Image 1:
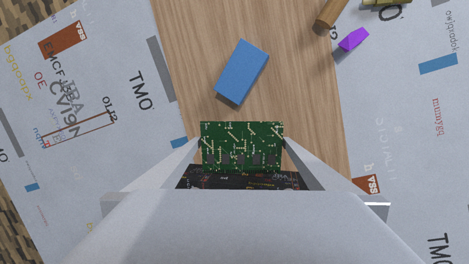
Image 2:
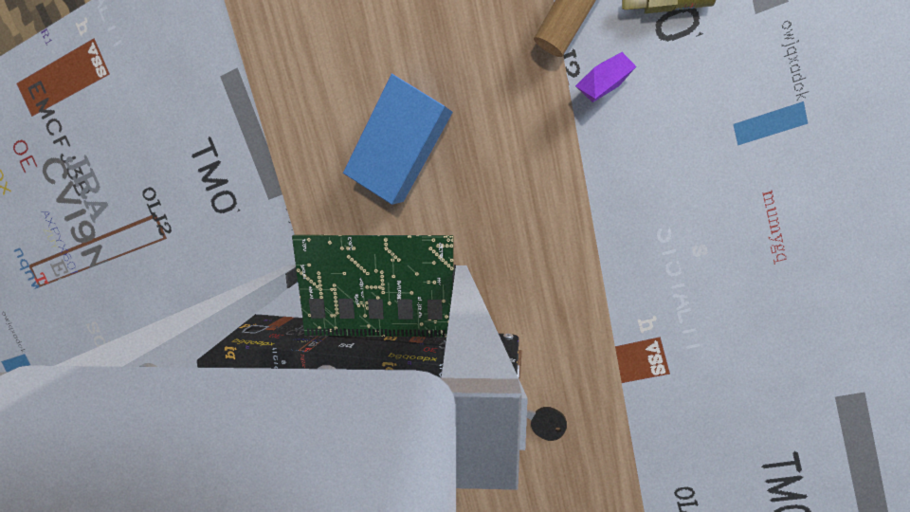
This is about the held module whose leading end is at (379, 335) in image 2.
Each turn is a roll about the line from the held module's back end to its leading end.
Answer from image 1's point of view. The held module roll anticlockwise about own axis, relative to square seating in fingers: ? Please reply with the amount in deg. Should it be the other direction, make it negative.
0
